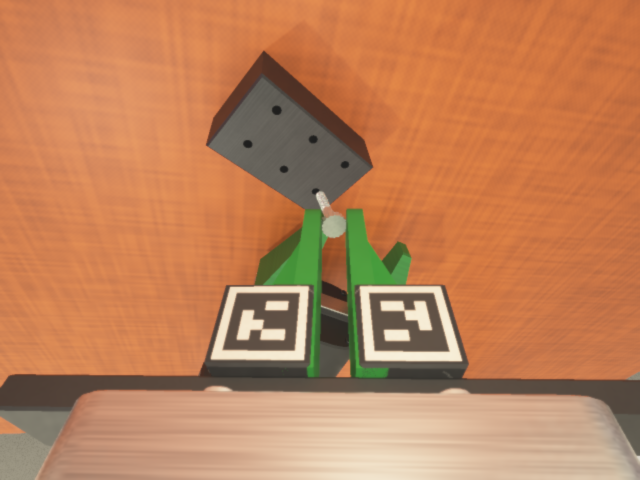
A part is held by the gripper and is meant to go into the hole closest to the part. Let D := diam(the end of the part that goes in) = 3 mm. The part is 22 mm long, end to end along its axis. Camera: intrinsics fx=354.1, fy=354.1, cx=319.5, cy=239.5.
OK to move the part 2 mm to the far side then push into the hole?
Not yet. Swing the part's tail end 7 deg left and 14 deg to the far side, pivoting on its tip. Then make that move, and slide it straight in.
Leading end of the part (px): [320, 195]
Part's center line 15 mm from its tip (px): [329, 215]
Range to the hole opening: 15.3 cm
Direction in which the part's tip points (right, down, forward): [-0.18, -0.50, 0.85]
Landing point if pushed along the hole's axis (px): [312, 134]
